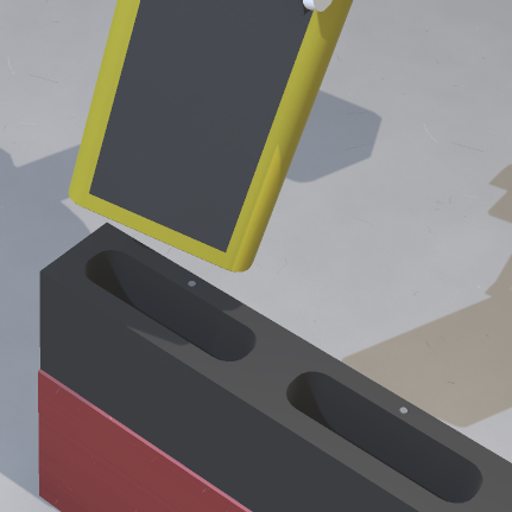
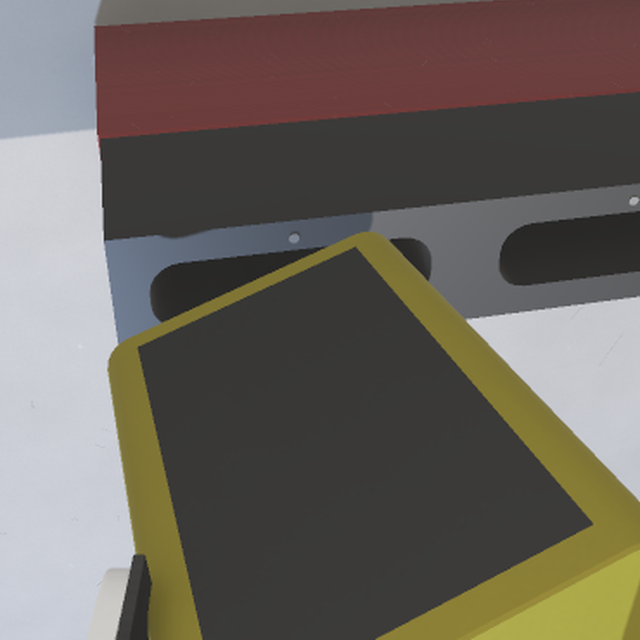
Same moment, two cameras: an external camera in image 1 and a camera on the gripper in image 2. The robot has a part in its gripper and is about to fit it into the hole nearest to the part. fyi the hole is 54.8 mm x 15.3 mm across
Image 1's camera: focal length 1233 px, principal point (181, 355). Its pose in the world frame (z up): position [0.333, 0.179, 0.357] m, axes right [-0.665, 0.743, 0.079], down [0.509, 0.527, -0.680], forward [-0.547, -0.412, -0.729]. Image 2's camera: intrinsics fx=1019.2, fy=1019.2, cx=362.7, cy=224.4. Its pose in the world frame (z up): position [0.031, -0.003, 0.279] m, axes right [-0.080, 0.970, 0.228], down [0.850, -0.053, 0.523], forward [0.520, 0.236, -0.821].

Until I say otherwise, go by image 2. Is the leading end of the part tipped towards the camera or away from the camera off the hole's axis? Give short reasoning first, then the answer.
If it were straight, the part would be seen about 38° from end-on
It's seen about 26° from end-on
Its back end leans 38 - 26 = 12° towards the camera, so its leading end points away from the camera
Answer: away

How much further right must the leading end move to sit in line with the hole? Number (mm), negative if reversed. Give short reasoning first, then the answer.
Leading end at (257, 317), hole at (294, 283)
Gap along the axis ≈ 17.9 mm
Pushed straight in, it lands at (243, 260)
Its miss has a component of 43.4 px left
Scale that way ≈ 5.29 px/mm
Offset = 43.4 / 5.29 = 8.2 mm
Answer: +8.2

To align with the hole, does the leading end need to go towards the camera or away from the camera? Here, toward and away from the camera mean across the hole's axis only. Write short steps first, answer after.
Image 2: leading end at (257, 317), hole at (294, 283)
Image 1: leading end at (160, 226), hole at (168, 303)
Let g be the gap along the axis, d the offset away from image 2's camera, and s the offset to the right in image 2
s ≈ -8.2 mm
In image 2 it looks 3.8 mm out along the axis: 0.6 g + 0.8 d + 0.03 s = 3.8
In image 1 it looks 20.4 mm out along the axis: 0.71 g - 0.64 d - 0.28 s = 20.4
Solving: g = 17.9 mm, d = -8.4 mm
Answer: away

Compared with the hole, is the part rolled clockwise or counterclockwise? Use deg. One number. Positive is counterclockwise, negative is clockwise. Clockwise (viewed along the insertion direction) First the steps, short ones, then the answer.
Across its leading end, its midline runs from (113, 384) to (395, 253)
Matched to the hole, that would run from (100, 343) to (402, 294)
So it's rolled about 17° counterclockwise
Answer: +17

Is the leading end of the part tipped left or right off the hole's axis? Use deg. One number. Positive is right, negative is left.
-6

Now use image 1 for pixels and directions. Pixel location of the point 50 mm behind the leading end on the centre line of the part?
(213, 60)

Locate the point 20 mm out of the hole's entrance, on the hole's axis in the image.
(174, 249)

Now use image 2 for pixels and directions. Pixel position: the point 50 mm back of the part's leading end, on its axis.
(335, 472)

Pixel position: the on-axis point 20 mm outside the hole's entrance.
(314, 347)

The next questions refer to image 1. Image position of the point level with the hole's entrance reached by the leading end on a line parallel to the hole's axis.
(156, 275)

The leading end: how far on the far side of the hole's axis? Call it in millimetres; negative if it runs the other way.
+10.9

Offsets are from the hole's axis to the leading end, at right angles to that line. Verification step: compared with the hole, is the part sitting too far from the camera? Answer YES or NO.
YES
